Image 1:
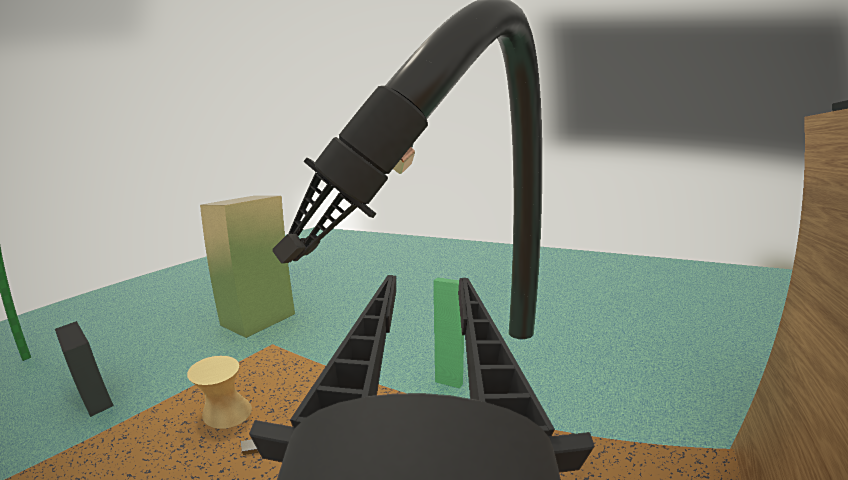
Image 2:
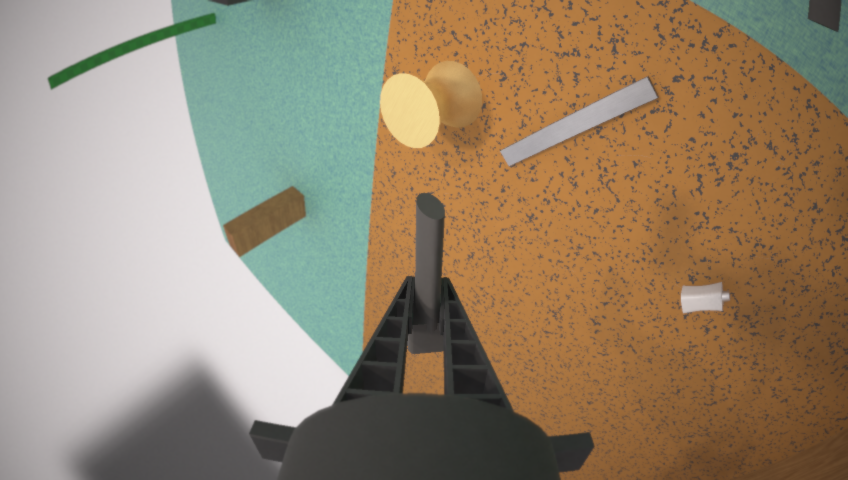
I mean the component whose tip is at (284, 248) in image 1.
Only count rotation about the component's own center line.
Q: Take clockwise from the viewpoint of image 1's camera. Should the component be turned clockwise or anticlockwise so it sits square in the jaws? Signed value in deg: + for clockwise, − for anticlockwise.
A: -11

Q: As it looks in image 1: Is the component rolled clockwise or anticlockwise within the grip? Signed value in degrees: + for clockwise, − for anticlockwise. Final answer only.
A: +11

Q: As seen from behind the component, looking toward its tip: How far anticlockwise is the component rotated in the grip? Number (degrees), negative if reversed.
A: +11
